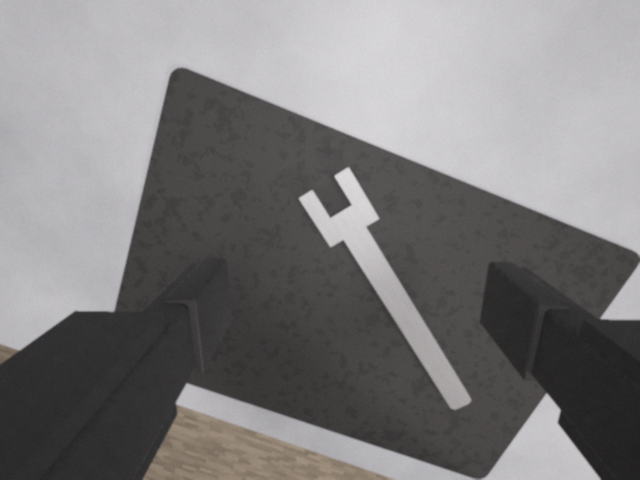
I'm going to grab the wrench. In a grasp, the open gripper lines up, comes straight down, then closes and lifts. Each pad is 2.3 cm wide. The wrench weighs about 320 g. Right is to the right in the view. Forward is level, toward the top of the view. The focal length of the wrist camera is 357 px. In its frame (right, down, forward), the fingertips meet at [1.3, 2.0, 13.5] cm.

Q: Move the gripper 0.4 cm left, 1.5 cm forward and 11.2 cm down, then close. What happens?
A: It swings in the fingers, since they grip too far from its center of mass.
